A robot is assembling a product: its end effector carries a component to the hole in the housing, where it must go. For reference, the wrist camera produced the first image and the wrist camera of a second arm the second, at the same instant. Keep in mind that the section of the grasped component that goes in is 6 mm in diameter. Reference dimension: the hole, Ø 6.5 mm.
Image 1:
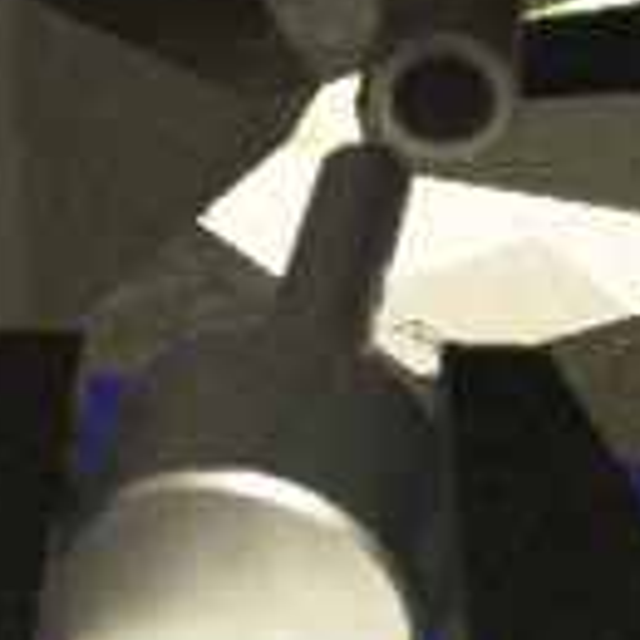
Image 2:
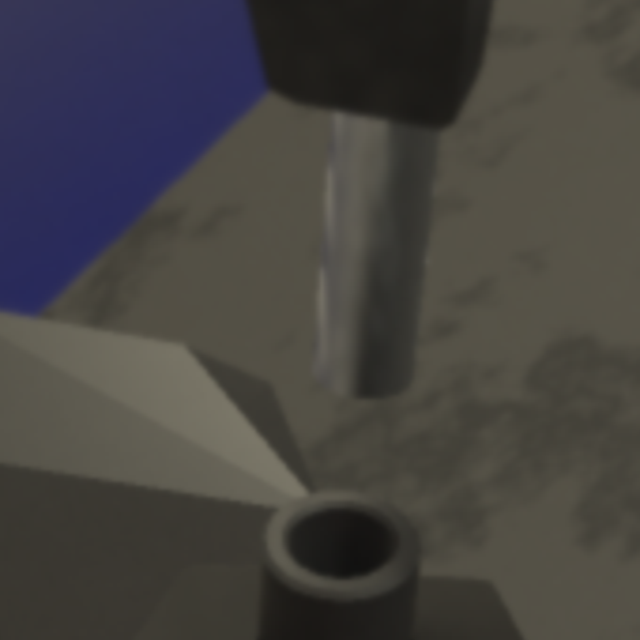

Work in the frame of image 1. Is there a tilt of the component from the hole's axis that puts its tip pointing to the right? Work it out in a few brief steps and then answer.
Tip at (364, 182)
30 mm back along its center line: (268, 504)
If it were straight, that would be at (327, 512)
The difference has a component of 60.0 px to the left
At about 19.96 px/mm, that's 60.0 / 19.96 = 3.0 mm
Its tail end leans asin(3.0 / 30) = 6° that way, so its tip points to the right
So: Yes

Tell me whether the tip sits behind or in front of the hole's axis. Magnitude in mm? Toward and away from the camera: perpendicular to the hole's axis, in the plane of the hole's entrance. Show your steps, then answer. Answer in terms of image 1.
Image 1: tip at (364, 182), hole at (443, 102)
Image 2: tip at (363, 372), hole at (340, 538)
Let g be the gap along the axis, d the offset away from image 1's camera, and s the offset to the right in image 1
s ≈ -4.5 mm
In image 1 it looks 5.2 mm out along the axis: 0.52 g + 0.85 d + 0.02 s = 5.2
In image 2 it looks 10.0 mm out along the axis: 0.75 g + 0.18 d - 0.64 s = 10.0
Solving: g = 9.4 mm, d = 0.5 mm
So: Behind, 0.5 mm

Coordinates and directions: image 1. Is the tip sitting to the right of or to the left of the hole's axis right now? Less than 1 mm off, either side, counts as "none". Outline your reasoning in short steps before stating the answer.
Tip at (364, 182), hole at (443, 102)
Gap along the axis ≈ 9.4 mm
Pushed straight in, it lands at (373, 101)
Its miss has a component of 70.1 px to the left
Scale that way ≈ 15.54 px/mm
Offset = 70.1 / 15.54 = 4.5 mm
So: Left

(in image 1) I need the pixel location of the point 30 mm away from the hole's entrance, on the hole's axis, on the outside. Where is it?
(425, 396)

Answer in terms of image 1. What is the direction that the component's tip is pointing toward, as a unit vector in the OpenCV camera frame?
[0.15, -0.48, 0.87]

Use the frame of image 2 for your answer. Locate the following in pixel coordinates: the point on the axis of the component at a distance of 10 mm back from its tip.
(377, 222)

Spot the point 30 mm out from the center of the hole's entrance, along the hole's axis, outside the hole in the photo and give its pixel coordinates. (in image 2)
(363, 100)

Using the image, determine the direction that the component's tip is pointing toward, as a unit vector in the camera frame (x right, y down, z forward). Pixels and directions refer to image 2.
[-0.09, 0.85, 0.52]

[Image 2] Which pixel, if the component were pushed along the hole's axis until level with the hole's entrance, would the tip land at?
(356, 492)

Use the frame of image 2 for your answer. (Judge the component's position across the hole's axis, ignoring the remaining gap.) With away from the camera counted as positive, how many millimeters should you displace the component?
-4.5 mm

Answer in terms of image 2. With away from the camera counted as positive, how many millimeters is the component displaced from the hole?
4.5 mm
